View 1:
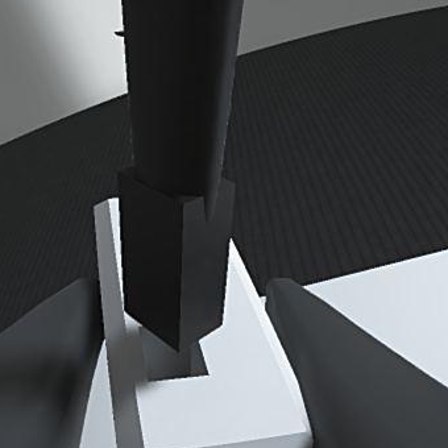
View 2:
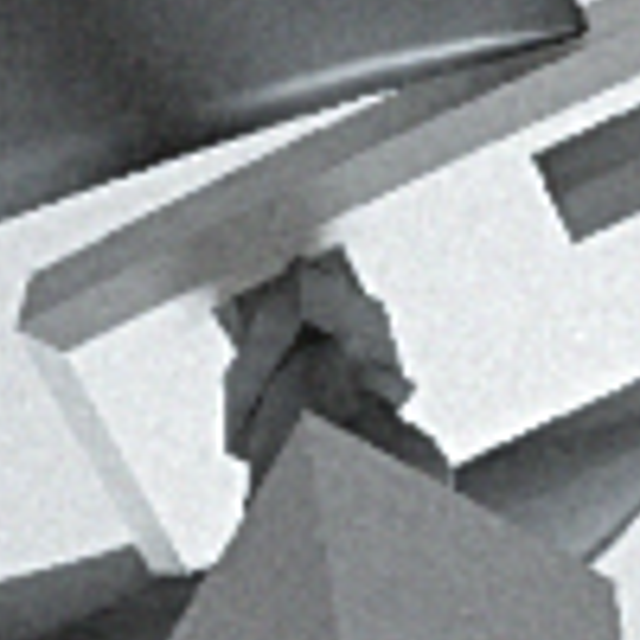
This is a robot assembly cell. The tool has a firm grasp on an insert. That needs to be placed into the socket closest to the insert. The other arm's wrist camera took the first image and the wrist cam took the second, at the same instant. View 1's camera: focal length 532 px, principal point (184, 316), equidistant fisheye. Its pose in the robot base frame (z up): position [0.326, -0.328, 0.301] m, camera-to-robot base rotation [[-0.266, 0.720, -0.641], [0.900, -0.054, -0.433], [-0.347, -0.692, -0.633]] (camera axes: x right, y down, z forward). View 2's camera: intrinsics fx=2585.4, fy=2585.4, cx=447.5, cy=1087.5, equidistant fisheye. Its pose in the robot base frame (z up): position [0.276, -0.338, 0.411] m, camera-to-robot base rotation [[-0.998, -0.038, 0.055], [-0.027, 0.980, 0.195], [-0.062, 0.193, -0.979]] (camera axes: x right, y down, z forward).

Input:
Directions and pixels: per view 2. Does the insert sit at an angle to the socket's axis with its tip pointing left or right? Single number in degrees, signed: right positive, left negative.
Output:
0
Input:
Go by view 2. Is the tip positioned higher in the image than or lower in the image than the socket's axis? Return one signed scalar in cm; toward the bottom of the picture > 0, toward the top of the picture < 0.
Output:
0.00
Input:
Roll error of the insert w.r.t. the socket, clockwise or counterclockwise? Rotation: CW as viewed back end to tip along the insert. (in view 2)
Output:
counterclockwise
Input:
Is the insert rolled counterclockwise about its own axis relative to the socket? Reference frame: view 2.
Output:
yes
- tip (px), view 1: (172, 320)
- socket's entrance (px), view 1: (172, 349)
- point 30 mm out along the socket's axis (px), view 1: (178, 46)
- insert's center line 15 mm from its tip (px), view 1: (175, 179)
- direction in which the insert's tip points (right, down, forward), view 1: [-0.03, 0.77, 0.64]
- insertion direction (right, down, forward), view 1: [-0.03, 0.77, 0.64]
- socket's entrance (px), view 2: (298, 320)
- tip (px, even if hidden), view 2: (303, 336)
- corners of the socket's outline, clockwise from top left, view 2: (209, 307), (341, 242), (387, 333), (257, 396)
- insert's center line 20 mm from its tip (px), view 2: (318, 441)
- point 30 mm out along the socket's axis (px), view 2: (321, 481)
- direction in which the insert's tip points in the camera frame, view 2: [-0.09, -0.52, 0.85]
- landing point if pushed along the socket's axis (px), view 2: (300, 319)
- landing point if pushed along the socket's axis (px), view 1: (172, 349)
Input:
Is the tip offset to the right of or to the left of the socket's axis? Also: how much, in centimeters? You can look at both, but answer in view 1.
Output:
0.00 cm
